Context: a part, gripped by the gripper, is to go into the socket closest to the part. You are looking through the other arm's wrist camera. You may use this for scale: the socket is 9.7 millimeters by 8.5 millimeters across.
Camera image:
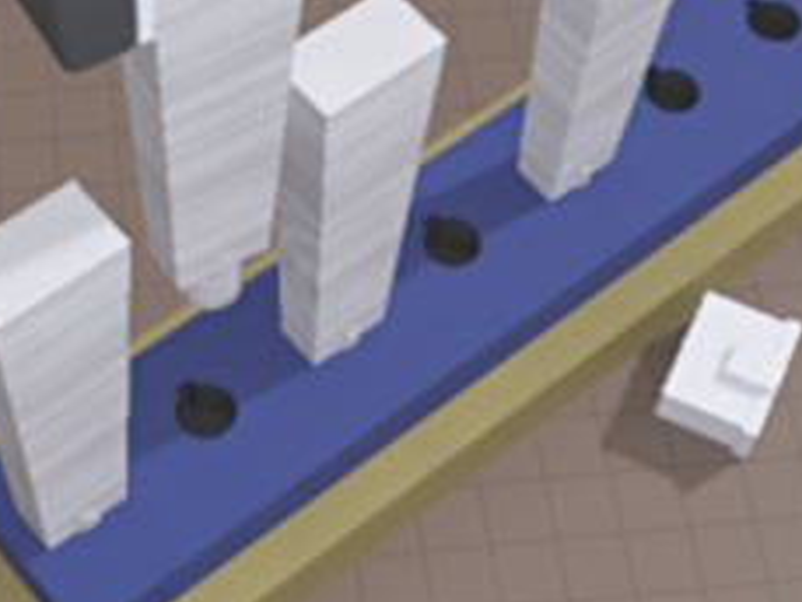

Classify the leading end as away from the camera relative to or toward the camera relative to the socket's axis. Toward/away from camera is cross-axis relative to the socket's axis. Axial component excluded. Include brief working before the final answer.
Leading end at (209, 283), socket at (206, 411)
Gap along the axis ≈ 29.9 mm
Pushed straight in, it lands at (210, 401)
Its miss has a component of 9.6 px away from the camera
Scale that way ≈ 6.63 px/mm
Offset = 9.6 / 6.63 = 1.4 mm
Answer: away

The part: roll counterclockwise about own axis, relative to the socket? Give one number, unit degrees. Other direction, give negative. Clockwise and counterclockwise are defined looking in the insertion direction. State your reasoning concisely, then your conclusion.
Across its leading end, its midline runs from (181, 296) to (236, 269)
Matched to the socket, that would run from (184, 299) to (234, 266)
So it's rolled about 8° clockwise
Answer: -8

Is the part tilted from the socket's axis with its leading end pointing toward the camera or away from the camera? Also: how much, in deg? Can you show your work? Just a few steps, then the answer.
If it were straight, the part would be seen about 32° from end-on
It's seen about 32° from end-on
Its back end leans 32 - 32 = 0°
Answer: 0°

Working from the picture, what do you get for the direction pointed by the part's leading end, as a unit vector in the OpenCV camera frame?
[-0.03, 0.52, 0.86]
